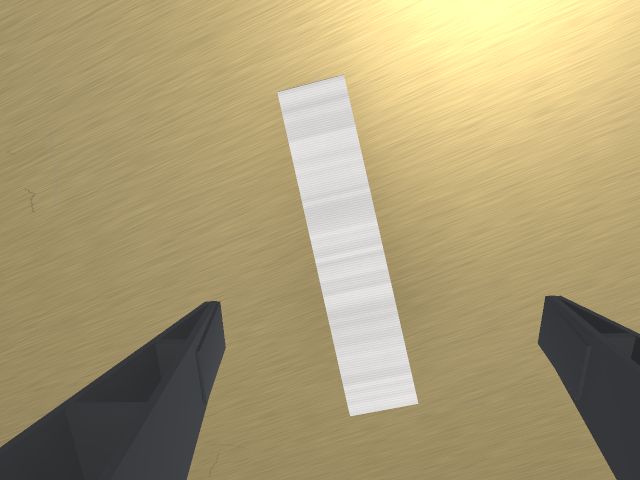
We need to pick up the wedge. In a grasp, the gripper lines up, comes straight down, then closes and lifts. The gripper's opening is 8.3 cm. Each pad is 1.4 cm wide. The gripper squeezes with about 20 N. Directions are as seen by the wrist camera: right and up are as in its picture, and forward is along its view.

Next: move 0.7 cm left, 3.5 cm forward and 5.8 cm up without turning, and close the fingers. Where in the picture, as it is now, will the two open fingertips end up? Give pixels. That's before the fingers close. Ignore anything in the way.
(222, 134) and (471, 127)

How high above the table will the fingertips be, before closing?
1.7 cm

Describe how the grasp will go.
The fingers miss it, and close on air.

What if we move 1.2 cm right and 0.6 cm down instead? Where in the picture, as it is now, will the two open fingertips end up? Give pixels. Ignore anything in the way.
(267, 349) and (586, 344)

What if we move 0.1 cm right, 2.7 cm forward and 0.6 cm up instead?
(244, 291) and (506, 287)

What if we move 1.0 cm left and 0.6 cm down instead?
(186, 349) and (503, 344)

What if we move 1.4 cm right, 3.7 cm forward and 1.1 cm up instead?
(285, 274) and (533, 270)
